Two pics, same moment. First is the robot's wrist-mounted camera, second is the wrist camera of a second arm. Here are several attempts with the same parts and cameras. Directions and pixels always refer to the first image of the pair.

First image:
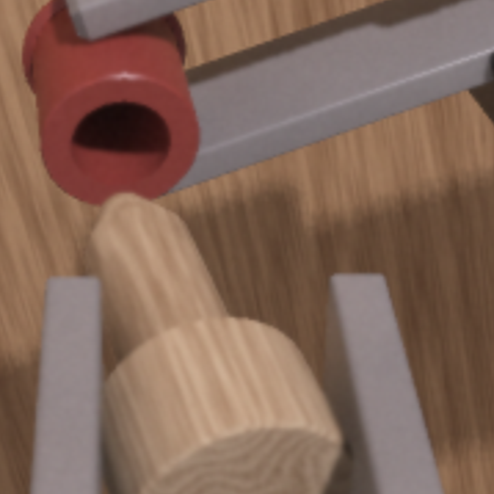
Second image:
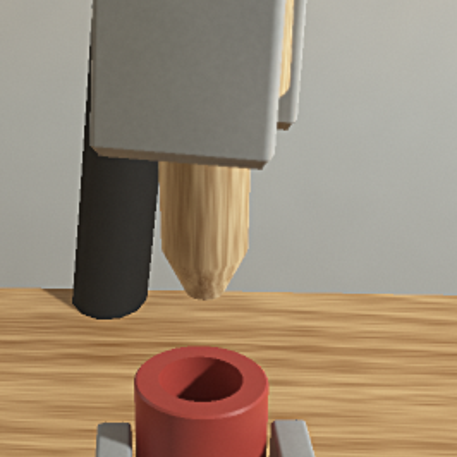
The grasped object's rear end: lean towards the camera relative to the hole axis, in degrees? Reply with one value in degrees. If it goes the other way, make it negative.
0
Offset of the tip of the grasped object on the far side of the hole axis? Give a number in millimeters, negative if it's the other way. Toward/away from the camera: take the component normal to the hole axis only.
-1
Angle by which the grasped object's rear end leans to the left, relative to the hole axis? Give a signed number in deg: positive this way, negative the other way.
-8
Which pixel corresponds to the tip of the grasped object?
(121, 213)
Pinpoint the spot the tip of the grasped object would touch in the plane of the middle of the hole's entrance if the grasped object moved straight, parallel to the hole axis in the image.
(109, 143)
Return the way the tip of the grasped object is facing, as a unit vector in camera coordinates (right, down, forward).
[-0.22, -0.42, 0.88]

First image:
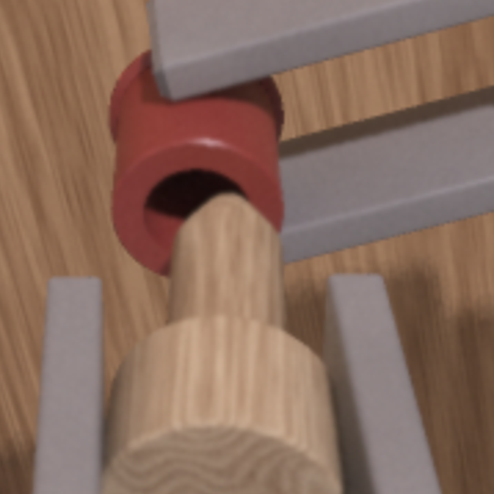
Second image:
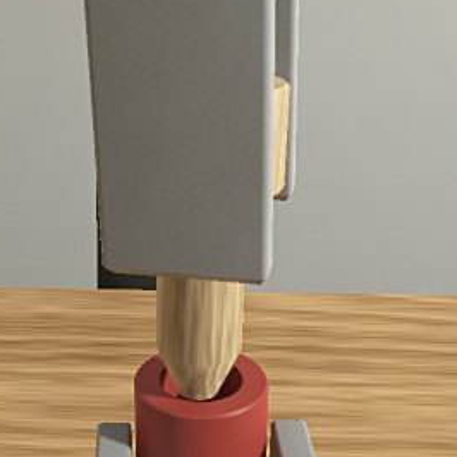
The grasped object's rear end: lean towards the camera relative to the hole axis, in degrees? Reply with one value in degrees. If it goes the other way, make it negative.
+1
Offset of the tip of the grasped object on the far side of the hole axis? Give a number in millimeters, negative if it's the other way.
0
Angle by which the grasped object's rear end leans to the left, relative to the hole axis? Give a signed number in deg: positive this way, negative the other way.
+3
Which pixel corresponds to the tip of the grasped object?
(228, 214)
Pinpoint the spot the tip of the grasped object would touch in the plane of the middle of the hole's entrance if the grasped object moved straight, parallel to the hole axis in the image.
(228, 213)
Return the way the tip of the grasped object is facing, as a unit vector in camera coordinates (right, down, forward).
[0.10, -0.40, 0.91]

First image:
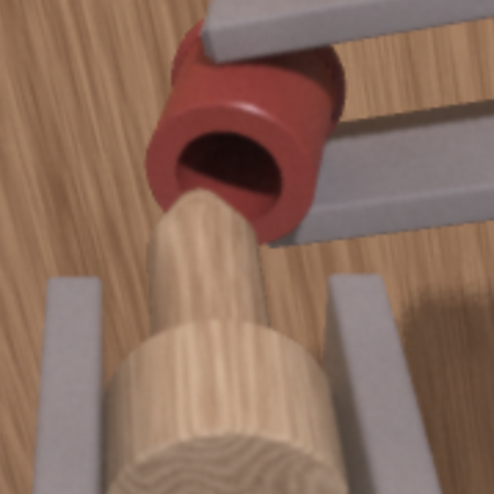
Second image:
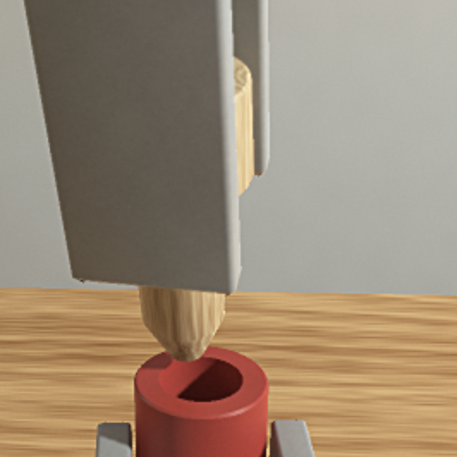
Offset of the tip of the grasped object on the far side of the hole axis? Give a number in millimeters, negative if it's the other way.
+4
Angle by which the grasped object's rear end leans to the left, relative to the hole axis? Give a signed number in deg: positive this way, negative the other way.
-14
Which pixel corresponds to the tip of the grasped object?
(199, 209)
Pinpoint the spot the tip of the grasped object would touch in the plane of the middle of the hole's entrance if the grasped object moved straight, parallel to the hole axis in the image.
(204, 194)
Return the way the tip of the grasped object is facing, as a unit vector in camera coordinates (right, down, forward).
[0.01, -0.43, 0.90]

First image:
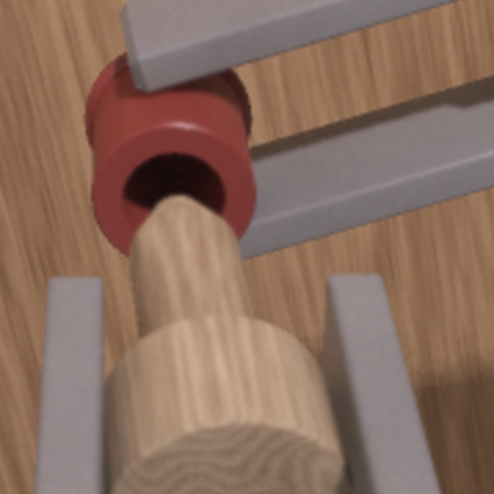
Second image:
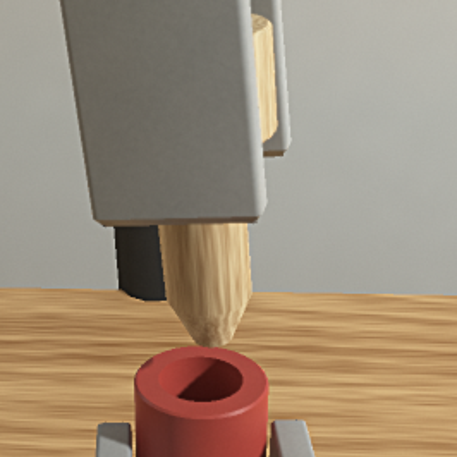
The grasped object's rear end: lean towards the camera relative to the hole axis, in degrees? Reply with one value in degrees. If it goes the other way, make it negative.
-4
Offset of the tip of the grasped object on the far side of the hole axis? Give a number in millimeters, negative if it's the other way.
-2
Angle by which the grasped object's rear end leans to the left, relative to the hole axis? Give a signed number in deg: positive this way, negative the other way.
-4
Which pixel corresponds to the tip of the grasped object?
(177, 216)
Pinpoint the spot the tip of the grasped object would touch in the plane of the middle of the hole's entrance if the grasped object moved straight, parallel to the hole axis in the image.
(174, 185)
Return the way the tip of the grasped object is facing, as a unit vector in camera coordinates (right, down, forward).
[-0.05, -0.39, 0.92]

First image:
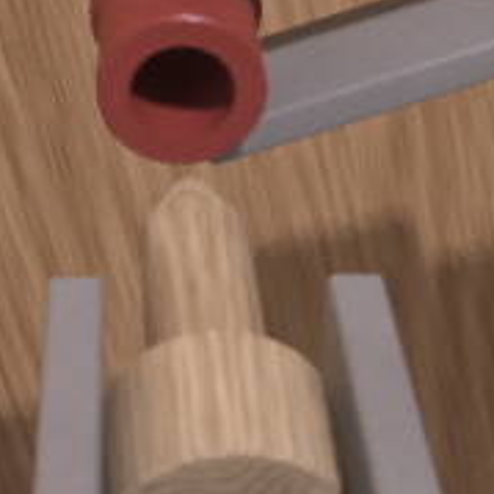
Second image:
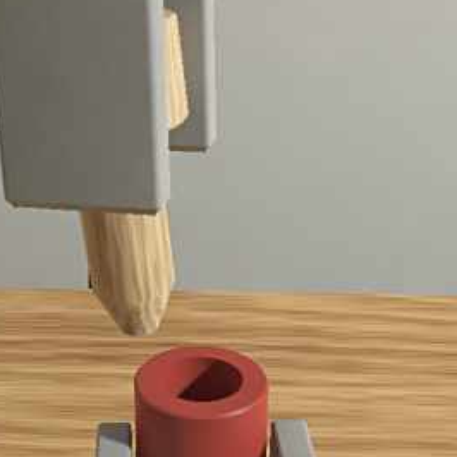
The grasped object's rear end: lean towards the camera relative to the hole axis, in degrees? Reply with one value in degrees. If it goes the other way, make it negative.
-6
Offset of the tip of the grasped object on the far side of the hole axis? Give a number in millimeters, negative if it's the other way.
+10
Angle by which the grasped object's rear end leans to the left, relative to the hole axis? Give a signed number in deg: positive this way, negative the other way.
-2
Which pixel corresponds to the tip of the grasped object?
(188, 196)
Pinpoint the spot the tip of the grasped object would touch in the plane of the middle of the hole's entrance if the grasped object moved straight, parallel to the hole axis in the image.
(185, 160)
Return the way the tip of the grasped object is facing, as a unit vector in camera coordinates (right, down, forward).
[-0.02, -0.49, 0.87]
